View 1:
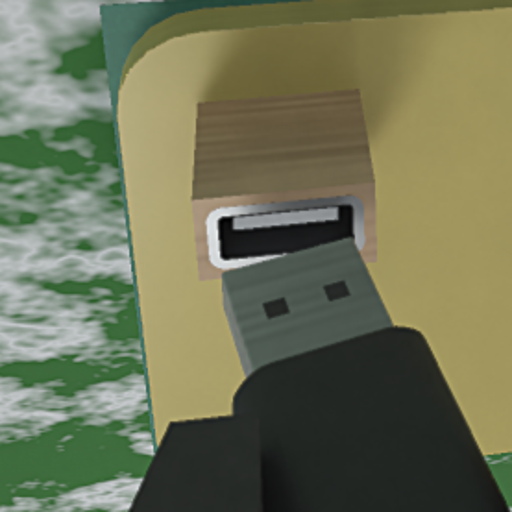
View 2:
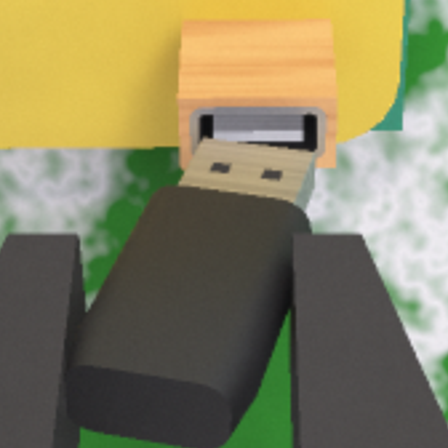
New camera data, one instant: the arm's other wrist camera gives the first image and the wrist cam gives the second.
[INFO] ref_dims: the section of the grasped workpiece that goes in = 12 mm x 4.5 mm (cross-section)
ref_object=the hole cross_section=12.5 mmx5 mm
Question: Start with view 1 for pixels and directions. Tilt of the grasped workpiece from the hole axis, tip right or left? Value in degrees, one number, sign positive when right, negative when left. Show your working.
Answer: Tip at (288, 271)
20 mm back along its center line: (362, 460)
If it were straight, that would be at (298, 458)
The difference has a component of 64.4 px right
At about 13.64 px/mm, that's 64.4 / 13.64 = 4.7 mm
Its rear end leans asin(4.7 / 20) = 14° that way, so its tip points left
Final answer: -14

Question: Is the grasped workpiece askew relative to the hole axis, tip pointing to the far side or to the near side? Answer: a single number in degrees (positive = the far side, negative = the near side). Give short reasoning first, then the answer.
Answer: If it were straight, the grasped workpiece would be seen about 41° from end-on
It's seen about 47° from end-on
Its rear end leans 47 - 41 = 6° to the far side, so its tip points to the near side
Final answer: -6
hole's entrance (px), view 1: (286, 231)
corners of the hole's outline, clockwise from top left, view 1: (216, 216), (353, 203), (354, 246), (220, 260)
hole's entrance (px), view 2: (257, 133)
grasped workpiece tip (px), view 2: (258, 162)
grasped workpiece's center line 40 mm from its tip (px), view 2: (147, 404)
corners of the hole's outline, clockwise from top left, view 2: (198, 114), (317, 113), (316, 152), (199, 153)
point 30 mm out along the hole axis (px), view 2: (260, 322)
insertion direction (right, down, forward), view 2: [0.00, -0.60, 0.80]
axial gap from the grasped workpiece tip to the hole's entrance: 5.2 mm
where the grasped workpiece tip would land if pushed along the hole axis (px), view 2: (258, 133)
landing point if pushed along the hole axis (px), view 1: (286, 232)

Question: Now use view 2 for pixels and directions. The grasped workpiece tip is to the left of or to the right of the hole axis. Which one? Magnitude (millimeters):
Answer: 0.0 mm

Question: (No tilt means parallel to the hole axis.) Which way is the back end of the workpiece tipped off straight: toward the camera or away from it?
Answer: The back end is tipped toward the camera.

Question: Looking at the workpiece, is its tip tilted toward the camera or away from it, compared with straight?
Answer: away
